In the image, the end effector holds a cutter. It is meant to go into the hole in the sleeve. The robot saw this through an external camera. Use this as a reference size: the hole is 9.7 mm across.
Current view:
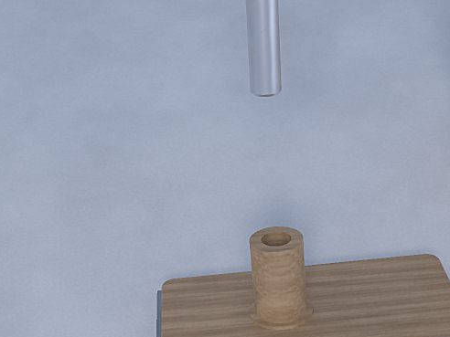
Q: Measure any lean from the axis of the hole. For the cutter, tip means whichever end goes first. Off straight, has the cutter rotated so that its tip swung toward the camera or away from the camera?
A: Toward the camera
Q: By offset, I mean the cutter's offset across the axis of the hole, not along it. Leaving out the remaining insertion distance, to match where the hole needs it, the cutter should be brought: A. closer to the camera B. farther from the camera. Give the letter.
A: A
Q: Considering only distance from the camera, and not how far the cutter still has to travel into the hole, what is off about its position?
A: It is too far from the camera
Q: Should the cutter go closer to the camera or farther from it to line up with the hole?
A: Closer
